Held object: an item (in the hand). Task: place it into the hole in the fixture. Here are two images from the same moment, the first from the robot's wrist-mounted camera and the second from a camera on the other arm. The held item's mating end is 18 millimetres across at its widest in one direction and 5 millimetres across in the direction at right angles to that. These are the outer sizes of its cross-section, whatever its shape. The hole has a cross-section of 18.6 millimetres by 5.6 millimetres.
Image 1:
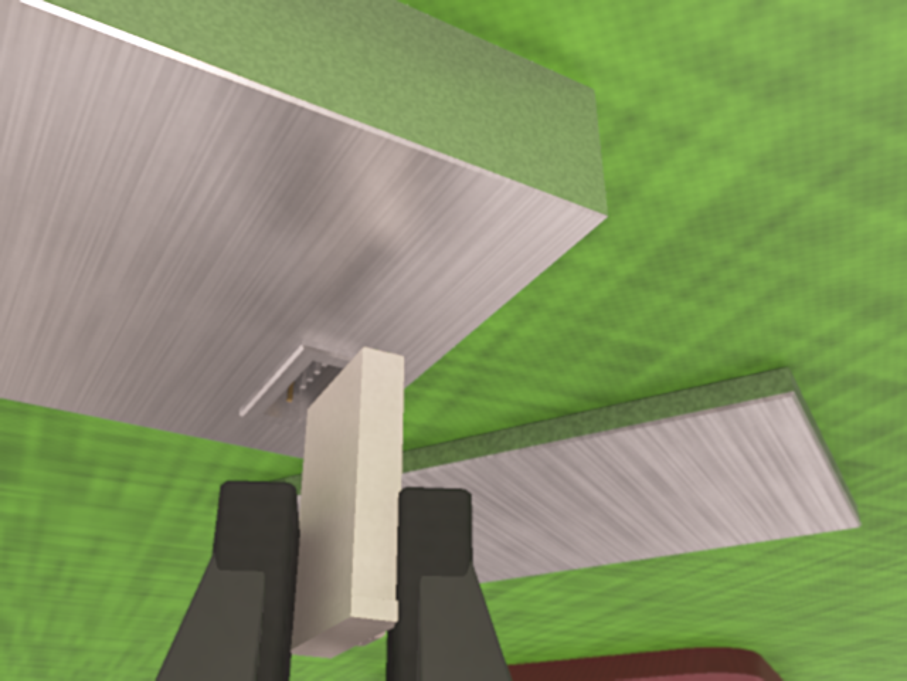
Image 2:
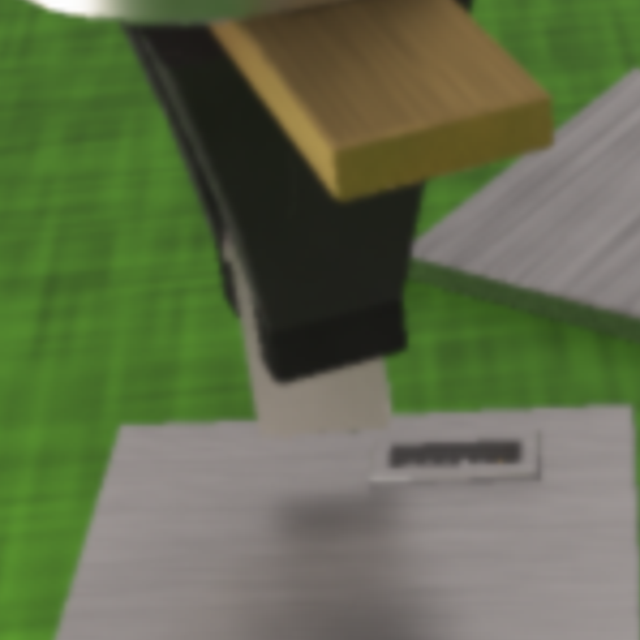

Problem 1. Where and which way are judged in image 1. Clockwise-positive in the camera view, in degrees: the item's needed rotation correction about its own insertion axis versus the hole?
2.6°
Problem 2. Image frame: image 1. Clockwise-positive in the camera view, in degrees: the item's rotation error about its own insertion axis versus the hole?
-2.6°
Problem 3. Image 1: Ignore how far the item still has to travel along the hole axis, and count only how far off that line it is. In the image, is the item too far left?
No
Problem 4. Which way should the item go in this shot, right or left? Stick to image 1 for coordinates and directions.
It should go left.
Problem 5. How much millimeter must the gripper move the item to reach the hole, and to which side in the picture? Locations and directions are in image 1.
6.0 mm to the left
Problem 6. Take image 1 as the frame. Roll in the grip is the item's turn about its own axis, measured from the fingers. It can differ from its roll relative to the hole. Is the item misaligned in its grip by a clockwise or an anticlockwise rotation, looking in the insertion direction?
Clockwise
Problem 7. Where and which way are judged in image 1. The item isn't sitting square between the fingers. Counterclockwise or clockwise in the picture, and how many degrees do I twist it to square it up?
Counterclockwise, 20.9°
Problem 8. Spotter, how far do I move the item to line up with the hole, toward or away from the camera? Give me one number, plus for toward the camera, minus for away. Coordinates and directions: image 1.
-16.5 mm
